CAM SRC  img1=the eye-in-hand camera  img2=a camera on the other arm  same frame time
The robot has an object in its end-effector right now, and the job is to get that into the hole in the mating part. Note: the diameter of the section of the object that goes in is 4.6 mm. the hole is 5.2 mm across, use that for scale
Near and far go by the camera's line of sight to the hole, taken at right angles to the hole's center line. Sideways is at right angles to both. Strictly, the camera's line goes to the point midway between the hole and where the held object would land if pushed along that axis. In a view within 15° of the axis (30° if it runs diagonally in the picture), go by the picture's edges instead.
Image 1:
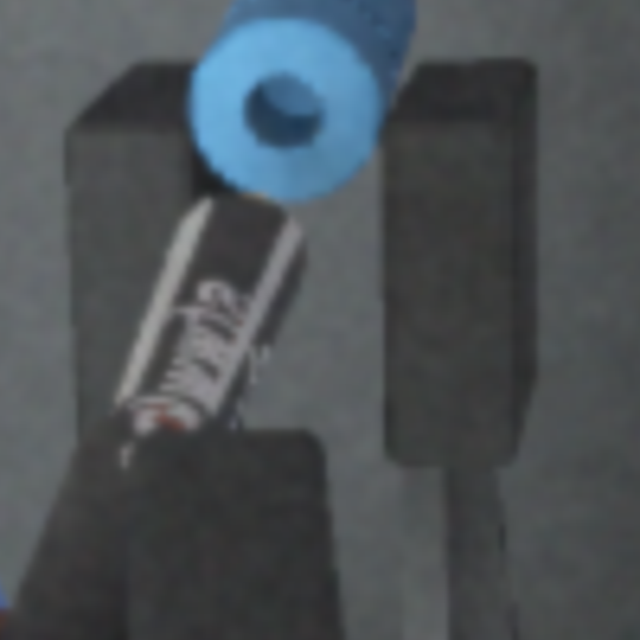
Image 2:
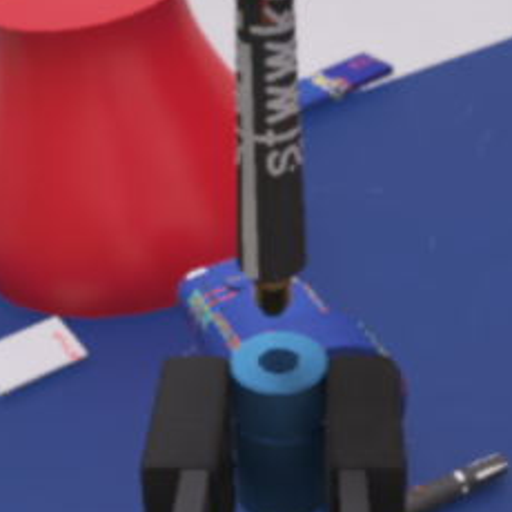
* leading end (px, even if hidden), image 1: (257, 215)
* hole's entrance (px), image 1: (284, 112)
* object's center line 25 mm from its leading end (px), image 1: (193, 370)
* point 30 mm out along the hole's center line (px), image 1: (211, 280)
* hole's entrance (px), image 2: (278, 359)
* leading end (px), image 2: (273, 311)
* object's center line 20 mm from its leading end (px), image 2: (269, 162)
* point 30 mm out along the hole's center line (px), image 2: (273, 148)
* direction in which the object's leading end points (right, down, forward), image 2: [0.00, 0.78, 0.62]
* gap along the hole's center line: 10.2 mm
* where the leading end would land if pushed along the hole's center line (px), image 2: (274, 376)
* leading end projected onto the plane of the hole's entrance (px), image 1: (279, 162)
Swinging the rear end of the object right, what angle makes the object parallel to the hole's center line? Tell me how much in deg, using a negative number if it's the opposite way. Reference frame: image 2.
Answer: 0
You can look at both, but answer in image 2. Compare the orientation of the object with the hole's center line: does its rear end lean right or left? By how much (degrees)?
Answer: 0 deg
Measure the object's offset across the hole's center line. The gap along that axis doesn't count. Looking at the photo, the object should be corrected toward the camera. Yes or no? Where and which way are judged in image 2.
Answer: No
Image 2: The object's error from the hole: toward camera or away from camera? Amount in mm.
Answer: Toward camera, 3.4 mm.
